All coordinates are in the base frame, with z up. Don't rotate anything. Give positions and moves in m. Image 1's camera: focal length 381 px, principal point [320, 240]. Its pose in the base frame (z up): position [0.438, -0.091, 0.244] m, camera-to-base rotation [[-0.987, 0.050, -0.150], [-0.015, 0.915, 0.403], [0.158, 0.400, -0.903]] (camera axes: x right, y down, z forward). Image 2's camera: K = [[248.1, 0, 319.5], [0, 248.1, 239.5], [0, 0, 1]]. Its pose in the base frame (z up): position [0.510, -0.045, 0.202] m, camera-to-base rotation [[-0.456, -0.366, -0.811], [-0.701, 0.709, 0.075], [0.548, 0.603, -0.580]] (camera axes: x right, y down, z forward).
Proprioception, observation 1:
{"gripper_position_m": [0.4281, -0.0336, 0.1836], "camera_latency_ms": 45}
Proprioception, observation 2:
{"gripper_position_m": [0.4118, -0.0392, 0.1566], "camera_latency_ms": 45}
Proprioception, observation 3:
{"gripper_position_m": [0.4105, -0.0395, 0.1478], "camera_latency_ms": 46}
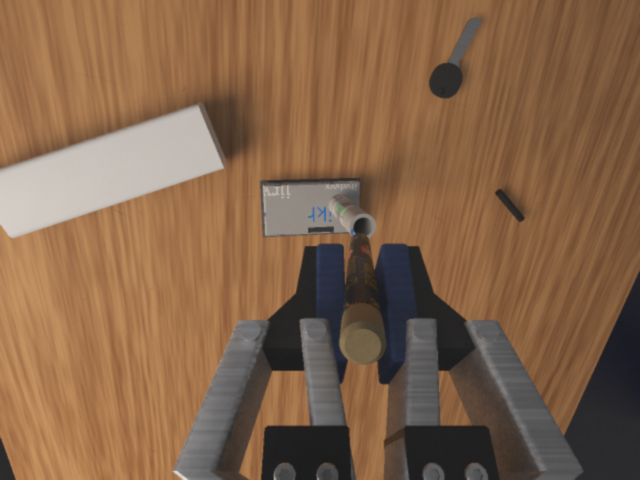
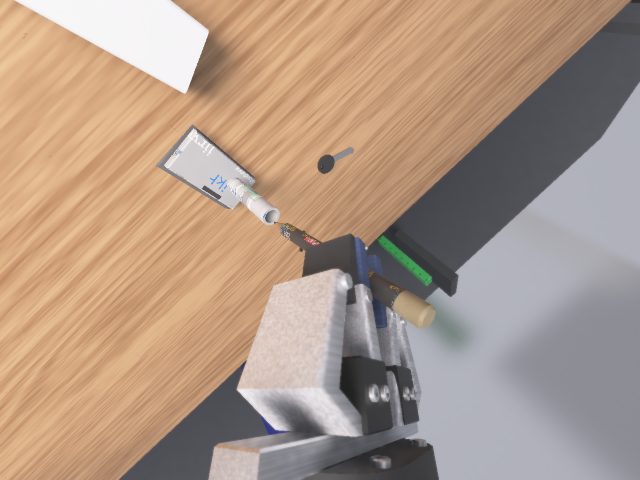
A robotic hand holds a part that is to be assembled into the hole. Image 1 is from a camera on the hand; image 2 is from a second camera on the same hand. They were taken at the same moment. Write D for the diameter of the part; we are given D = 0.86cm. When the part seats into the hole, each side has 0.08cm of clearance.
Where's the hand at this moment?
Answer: [0.4105, -0.0395, 0.1478]
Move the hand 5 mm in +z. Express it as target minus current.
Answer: [0.0000, 0.0000, 0.0050]
